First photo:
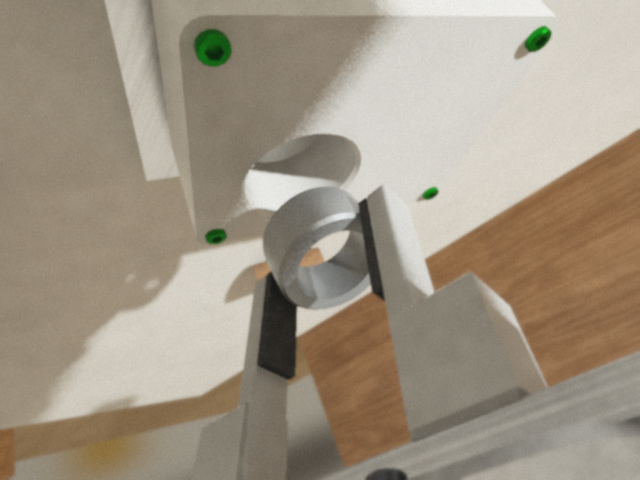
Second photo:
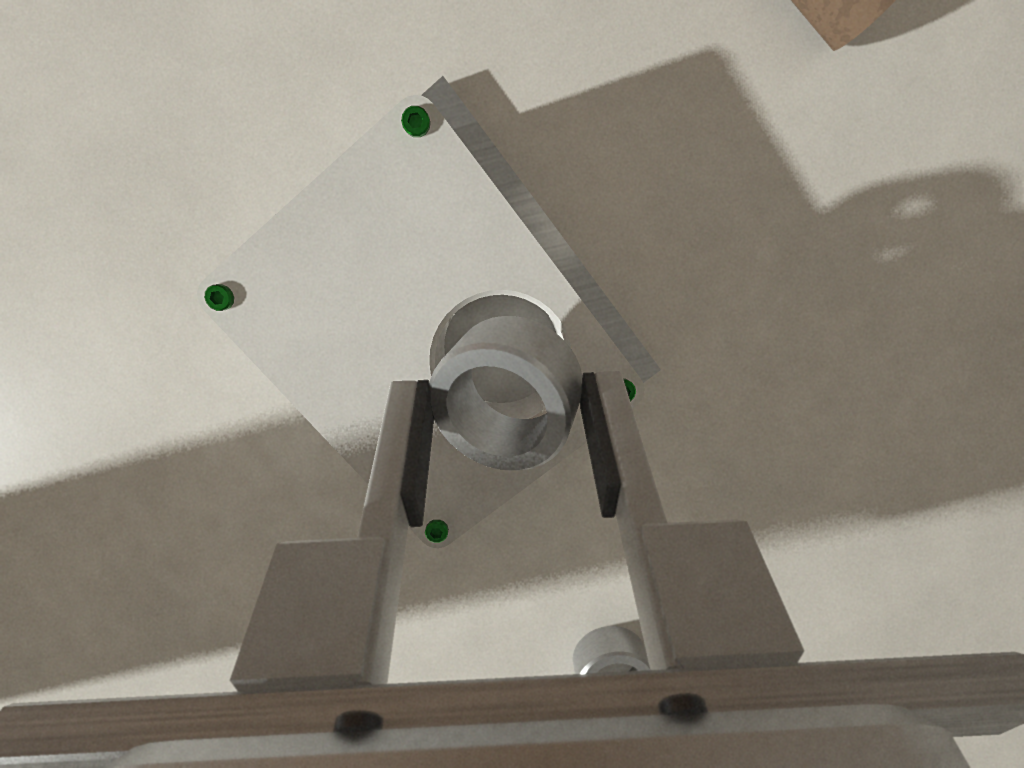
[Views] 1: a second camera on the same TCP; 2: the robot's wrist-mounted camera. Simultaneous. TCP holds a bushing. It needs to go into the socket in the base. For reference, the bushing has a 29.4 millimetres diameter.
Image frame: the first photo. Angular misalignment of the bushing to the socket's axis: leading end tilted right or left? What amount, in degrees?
8° left

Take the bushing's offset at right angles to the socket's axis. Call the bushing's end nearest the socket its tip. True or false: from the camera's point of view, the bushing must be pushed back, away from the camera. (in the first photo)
False

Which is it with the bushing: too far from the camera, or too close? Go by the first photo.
Too far from the camera, 1 mm.

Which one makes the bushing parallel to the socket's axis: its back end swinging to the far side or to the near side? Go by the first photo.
far side

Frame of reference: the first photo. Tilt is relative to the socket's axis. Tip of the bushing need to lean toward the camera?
Yes

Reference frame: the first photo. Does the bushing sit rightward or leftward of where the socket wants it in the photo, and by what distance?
Leftward, 3 mm

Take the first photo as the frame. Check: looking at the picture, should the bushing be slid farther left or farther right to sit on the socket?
Farther right
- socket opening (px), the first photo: (303, 180)
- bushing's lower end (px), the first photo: (315, 235)
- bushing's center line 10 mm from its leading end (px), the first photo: (330, 256)
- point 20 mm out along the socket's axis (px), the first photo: (328, 238)
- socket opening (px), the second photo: (501, 362)
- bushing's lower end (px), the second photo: (516, 379)
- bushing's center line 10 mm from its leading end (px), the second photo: (502, 402)
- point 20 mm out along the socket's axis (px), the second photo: (501, 380)
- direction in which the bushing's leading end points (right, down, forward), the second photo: [0.29, -0.48, 0.83]
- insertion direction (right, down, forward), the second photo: [-0.02, -0.23, 0.97]
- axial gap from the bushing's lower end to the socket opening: 17 mm
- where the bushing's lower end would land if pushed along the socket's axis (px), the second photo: (514, 363)
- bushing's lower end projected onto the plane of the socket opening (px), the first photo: (294, 186)
